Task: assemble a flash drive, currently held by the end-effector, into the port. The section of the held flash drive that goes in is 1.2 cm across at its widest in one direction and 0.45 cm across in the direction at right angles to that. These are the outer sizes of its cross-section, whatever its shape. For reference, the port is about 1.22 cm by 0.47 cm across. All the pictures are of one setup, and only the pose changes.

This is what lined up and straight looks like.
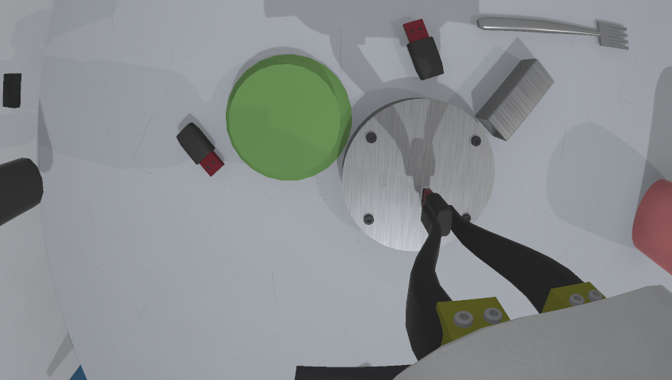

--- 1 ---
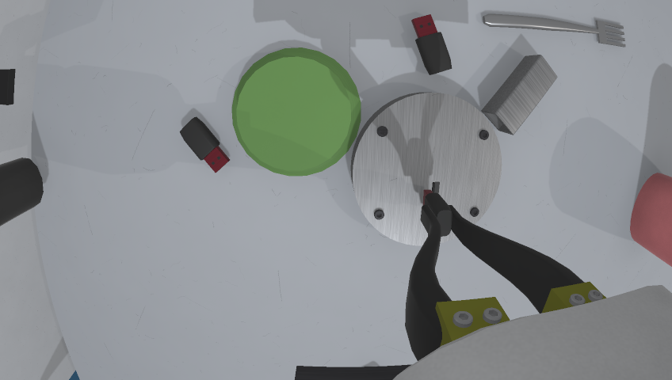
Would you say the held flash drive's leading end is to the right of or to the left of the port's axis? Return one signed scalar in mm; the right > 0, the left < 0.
-6.1

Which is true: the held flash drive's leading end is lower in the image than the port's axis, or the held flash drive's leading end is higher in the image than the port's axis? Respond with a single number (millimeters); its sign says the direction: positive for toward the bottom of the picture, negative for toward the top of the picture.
3.8

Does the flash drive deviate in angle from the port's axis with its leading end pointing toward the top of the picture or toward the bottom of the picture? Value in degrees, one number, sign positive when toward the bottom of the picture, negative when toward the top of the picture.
0

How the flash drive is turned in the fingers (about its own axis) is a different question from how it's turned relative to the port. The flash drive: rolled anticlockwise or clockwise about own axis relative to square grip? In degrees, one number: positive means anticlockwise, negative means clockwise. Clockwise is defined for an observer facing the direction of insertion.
2
